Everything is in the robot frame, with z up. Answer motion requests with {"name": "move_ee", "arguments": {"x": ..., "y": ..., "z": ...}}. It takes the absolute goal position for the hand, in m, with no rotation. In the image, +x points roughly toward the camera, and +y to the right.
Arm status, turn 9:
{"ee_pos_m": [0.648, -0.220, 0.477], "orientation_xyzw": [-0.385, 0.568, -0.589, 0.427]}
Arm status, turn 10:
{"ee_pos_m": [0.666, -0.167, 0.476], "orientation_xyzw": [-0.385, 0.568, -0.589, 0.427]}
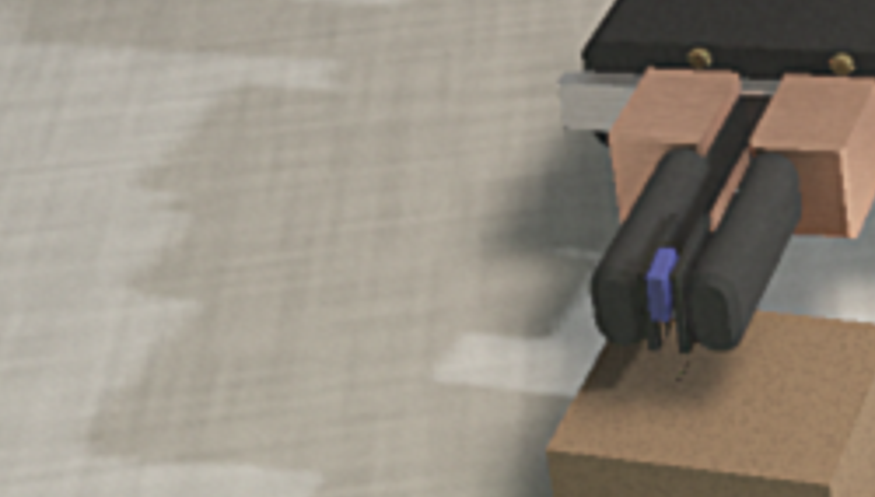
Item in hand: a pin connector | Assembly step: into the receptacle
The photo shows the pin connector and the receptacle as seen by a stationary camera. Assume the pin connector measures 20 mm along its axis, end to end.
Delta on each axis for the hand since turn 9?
[0.018, 0.053, -0.001]
